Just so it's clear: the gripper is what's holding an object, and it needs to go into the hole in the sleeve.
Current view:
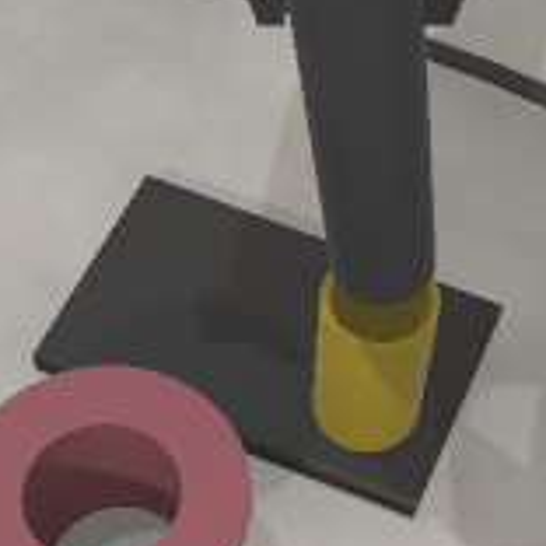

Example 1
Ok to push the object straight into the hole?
No. Swing the object's top 8° to the right, pivoting on its lower end. Then guide it straight in.

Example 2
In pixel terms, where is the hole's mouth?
(380, 298)

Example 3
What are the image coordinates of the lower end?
(384, 270)

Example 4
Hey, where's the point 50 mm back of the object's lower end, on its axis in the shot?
(360, 43)

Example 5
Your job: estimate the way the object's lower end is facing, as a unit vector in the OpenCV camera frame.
[0.10, 0.48, 0.87]

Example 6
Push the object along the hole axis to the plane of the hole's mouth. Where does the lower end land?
(380, 299)
